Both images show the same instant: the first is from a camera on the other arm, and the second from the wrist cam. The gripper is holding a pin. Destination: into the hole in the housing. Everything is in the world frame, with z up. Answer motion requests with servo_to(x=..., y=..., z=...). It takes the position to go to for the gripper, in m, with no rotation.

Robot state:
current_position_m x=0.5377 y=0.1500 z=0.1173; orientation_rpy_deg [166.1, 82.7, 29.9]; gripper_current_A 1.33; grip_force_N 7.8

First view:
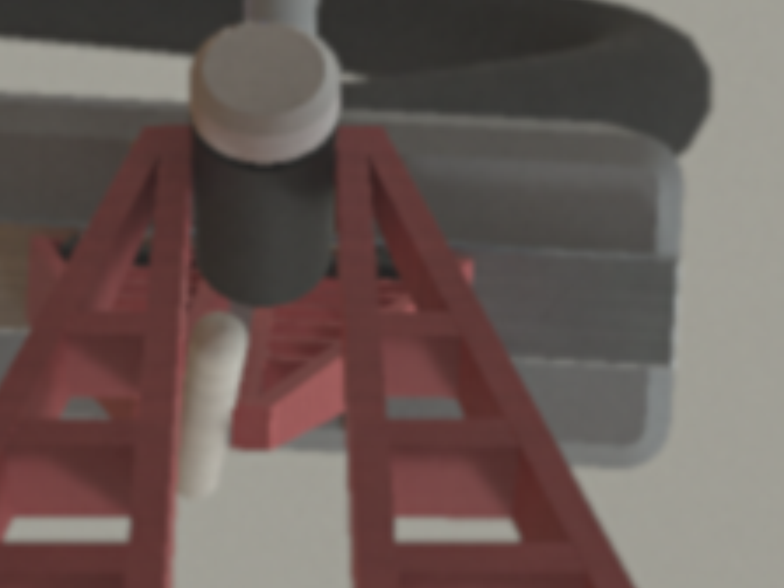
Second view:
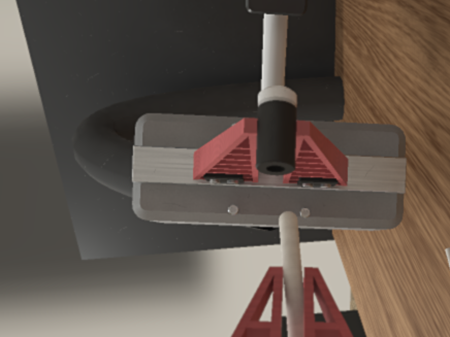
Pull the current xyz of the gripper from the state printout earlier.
x=0.5377 y=0.1500 z=0.1173
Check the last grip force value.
7.8 N
